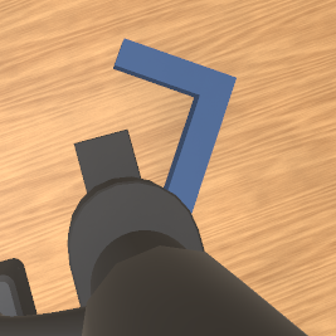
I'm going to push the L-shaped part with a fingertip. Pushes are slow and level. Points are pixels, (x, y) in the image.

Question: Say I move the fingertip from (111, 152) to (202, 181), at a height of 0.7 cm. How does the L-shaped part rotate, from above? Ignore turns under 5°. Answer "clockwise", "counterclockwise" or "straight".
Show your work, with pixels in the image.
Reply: In the image, it goes mostly right.
The center of mass is at (182, 115).
The push's line passes below the center of mass.
Pushing right, below the center of mass, turns it counterclockwise.
Answer: counterclockwise
